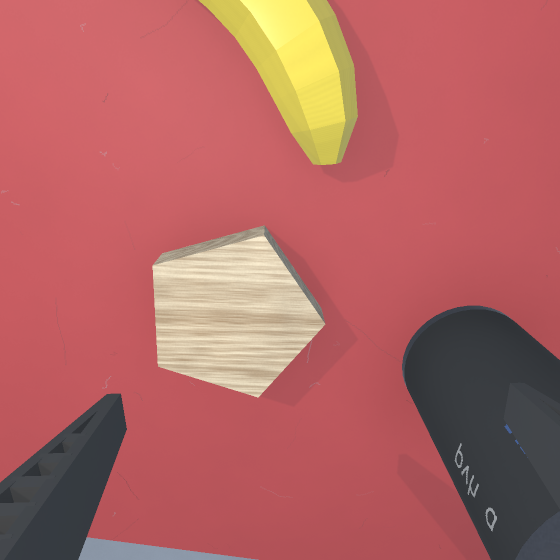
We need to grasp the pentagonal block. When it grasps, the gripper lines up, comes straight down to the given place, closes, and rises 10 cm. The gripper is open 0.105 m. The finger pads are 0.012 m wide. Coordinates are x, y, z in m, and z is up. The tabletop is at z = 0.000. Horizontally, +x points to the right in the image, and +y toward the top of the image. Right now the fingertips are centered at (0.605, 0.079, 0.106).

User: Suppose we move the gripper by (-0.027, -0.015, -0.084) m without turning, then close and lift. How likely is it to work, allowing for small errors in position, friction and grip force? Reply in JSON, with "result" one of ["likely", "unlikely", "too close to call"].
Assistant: {"result": "unlikely"}
